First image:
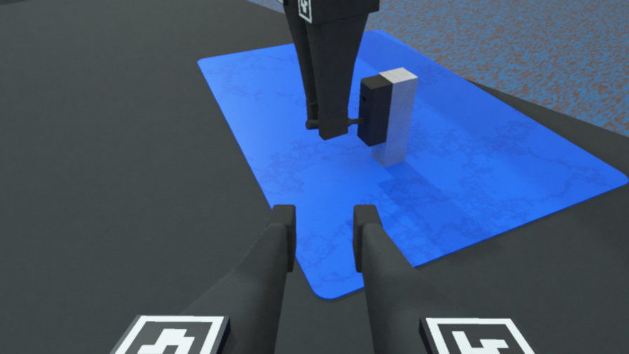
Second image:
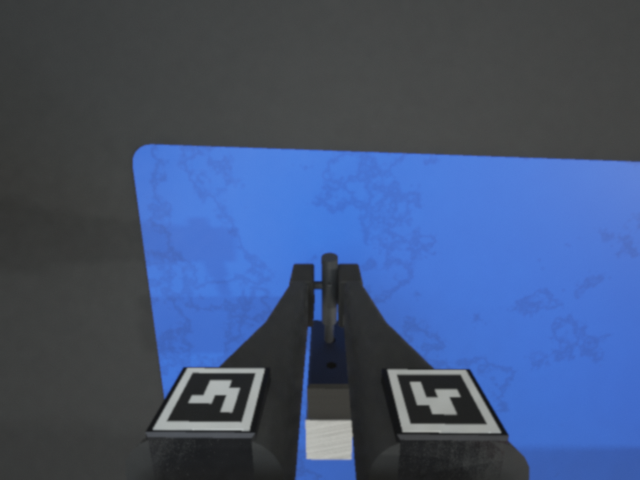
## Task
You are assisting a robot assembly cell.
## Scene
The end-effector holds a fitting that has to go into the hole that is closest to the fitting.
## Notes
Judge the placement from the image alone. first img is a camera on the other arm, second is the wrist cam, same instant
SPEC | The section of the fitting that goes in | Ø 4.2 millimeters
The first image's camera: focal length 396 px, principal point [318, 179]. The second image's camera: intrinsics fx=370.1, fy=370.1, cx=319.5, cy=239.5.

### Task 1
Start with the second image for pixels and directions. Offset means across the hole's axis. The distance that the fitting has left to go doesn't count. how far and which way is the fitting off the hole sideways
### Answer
1 mm left

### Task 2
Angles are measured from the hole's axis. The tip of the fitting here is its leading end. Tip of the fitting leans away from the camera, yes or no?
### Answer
Yes
